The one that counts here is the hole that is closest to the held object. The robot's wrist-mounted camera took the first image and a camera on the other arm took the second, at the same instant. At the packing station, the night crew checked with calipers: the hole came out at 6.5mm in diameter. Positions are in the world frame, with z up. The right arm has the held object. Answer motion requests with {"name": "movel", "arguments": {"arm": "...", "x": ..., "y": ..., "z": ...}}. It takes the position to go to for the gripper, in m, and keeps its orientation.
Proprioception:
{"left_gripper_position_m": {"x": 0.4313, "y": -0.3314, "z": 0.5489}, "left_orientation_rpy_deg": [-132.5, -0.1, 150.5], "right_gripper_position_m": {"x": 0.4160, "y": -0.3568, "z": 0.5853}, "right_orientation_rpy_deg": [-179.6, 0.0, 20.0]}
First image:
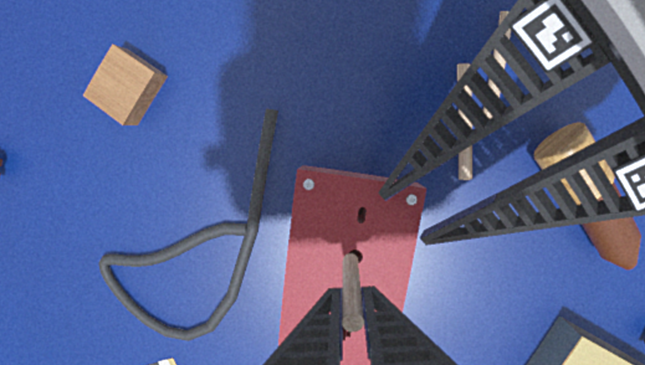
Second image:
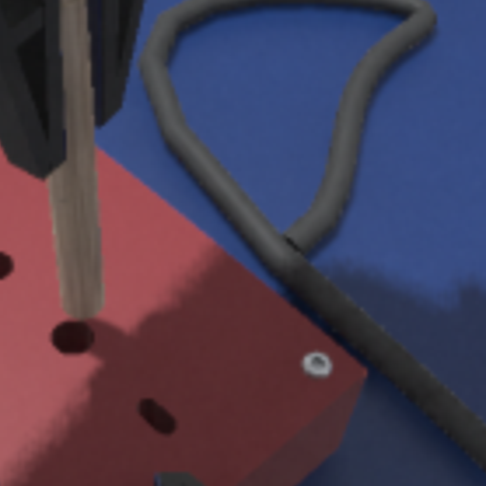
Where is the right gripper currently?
{"x": 0.4160, "y": -0.3568, "z": 0.5853}
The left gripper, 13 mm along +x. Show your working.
Now at {"x": 0.4313, "y": -0.3314, "z": 0.5489}
Move by {"x": 0.0130, "y": 0.0000, "z": 0.0000}
x: 0.4313 + 0.0130 = 0.4443
y: -0.3314 + 0.0000 = -0.3314
z: 0.5489 + 0.0000 = 0.5489
So: {"name": "movel", "arguments": {"arm": "left", "x": 0.4443, "y": -0.3314, "z": 0.5489}}
